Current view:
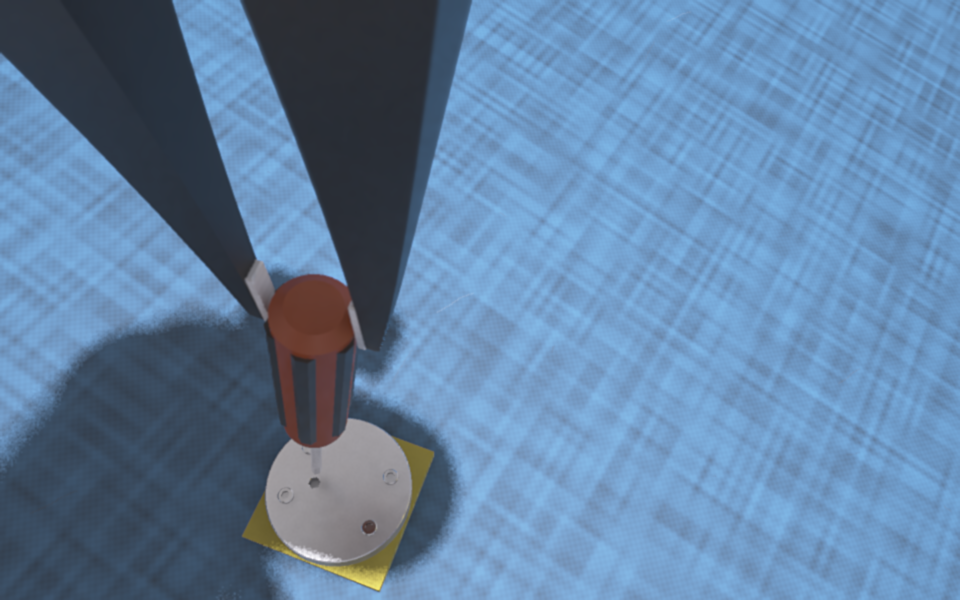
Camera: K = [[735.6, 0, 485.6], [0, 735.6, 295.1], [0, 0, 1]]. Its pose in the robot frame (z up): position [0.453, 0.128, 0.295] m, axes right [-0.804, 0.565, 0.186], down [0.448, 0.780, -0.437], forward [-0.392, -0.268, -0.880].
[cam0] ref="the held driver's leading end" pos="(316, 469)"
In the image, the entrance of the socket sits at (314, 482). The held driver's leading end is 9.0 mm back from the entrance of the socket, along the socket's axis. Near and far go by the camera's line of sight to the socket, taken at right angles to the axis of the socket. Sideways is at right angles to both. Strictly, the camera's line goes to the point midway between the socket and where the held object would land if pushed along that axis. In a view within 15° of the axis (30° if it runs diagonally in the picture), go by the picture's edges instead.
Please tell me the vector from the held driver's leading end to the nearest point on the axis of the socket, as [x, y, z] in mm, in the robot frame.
[2.8, 0.9, -0.1]
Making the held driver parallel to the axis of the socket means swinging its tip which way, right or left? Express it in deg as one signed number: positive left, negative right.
-5
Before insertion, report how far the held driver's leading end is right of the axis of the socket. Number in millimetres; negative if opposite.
2.7
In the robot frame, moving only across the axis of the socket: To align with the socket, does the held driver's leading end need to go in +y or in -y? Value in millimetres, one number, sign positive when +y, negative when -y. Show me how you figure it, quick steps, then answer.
Move right ≈ -2.7 mm, along [-0.99, 0.07, 0.08]
Move away from the camera ≈ -1.1 mm, along [-0.08, -0.99, -0.10]
y: -2.7 × 0.07 + -1.1 × -0.99 = 0.9 mm
So: 0.9
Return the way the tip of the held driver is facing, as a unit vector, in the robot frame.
[0.01, -0.01, -1.00]
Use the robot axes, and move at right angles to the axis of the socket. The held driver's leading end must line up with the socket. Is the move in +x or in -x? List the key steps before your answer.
Move right ≈ -2.7 mm, along [-0.99, 0.07, 0.08]
Move away from the camera ≈ -1.1 mm, along [-0.08, -0.99, -0.10]
x: -2.7 × -0.99 + -1.1 × -0.08 = 2.8 mm
So: +x
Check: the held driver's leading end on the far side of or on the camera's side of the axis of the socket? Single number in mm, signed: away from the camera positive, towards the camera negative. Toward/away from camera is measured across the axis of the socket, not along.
1.1
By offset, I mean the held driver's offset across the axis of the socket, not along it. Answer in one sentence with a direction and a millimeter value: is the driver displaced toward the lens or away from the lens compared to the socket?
It is displaced 1.1 mm away from the lens.
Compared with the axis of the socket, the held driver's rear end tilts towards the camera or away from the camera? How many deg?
towards, 6°
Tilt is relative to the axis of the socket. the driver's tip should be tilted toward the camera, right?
yes
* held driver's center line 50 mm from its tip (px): (316, 431)
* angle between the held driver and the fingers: 9°
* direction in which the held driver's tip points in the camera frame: [-0.20, 0.44, 0.88]
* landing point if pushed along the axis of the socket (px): (319, 476)
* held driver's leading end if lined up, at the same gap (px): (311, 476)
